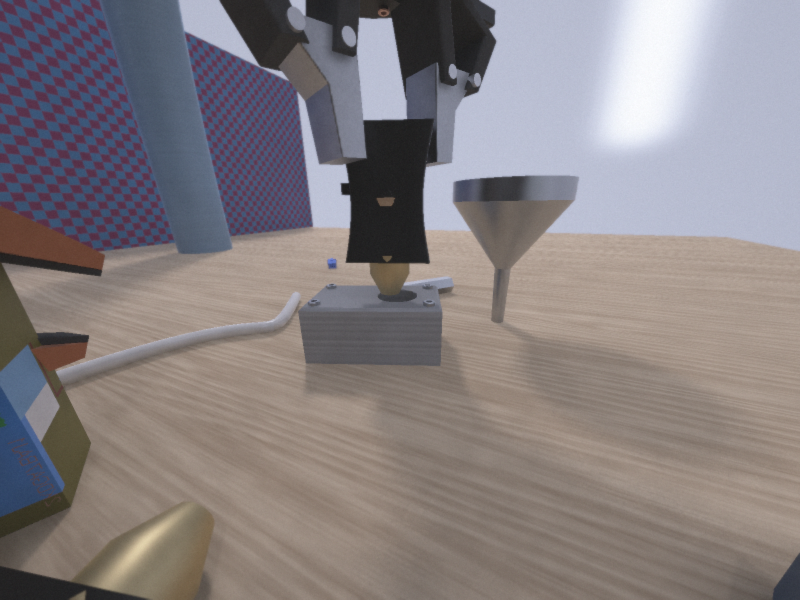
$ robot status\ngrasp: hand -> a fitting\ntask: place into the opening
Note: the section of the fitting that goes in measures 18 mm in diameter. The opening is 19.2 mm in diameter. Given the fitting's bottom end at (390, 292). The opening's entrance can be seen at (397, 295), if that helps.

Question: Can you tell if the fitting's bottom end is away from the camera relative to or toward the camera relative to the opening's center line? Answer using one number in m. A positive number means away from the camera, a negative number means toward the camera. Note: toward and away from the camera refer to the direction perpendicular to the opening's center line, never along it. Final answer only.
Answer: -0.005
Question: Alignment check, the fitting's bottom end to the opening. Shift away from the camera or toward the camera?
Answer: away
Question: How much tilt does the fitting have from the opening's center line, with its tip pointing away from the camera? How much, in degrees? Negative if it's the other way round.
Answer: 0
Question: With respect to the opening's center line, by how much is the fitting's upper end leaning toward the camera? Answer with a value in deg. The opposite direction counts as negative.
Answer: 0
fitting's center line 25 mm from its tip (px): (389, 237)
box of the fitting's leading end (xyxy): [380, 289, 399, 295]
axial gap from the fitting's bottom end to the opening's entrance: 0.003 m
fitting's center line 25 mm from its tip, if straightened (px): (388, 237)
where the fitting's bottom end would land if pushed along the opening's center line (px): (390, 298)
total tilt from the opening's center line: 1 degree
